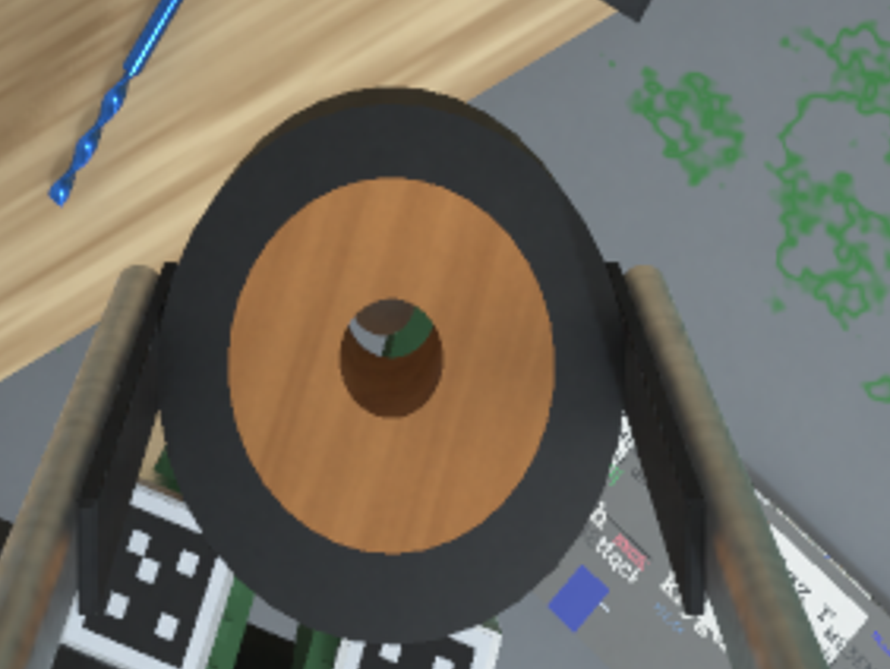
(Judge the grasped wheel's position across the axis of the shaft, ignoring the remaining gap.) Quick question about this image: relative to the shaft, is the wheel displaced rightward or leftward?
It's displaced rightward.
